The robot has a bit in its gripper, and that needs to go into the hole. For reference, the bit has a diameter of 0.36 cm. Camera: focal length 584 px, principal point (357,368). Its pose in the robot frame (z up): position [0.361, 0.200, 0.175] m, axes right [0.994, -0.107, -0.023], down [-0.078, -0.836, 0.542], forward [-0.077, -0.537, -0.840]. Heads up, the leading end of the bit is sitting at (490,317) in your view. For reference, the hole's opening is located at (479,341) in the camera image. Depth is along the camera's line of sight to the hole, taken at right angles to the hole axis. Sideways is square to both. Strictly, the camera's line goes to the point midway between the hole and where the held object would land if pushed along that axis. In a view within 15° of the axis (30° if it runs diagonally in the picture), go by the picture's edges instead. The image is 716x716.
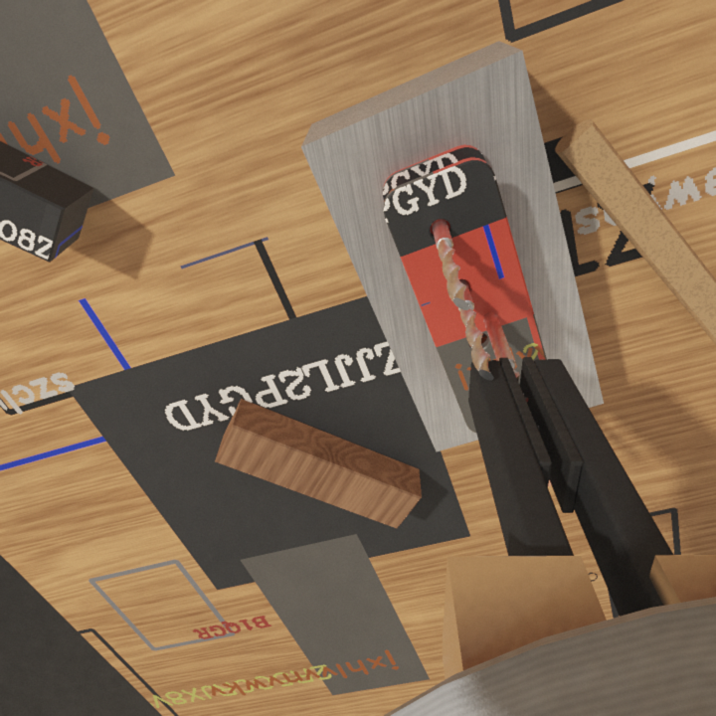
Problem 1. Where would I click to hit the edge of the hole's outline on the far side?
(481,349)
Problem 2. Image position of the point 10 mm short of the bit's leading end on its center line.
(497,337)
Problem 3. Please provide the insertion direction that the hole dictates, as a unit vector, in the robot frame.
[0.00, 0.00, -1.00]
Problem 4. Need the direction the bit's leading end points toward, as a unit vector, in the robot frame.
[0.00, 0.00, -1.00]
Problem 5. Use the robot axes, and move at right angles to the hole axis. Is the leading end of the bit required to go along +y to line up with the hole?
No
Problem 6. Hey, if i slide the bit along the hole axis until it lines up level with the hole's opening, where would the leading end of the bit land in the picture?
(490,317)
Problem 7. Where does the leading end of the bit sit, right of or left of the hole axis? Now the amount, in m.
0.0044 m right
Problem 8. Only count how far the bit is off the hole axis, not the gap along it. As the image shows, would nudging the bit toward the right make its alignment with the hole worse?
Yes
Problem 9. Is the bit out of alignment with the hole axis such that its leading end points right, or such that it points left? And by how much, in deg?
0°
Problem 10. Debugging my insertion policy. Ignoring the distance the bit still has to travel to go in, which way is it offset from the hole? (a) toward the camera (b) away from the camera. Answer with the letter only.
a
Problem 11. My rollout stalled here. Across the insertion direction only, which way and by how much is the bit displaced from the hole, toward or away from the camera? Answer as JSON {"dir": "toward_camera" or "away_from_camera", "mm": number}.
{"dir": "toward_camera", "mm": 5.9}
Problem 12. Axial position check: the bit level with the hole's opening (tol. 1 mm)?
Yes
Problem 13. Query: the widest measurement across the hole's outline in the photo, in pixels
19
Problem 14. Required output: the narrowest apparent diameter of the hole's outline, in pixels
16
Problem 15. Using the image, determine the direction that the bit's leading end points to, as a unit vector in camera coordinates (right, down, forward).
[0.02, -0.54, 0.84]
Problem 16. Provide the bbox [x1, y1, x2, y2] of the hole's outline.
[469, 333, 488, 349]
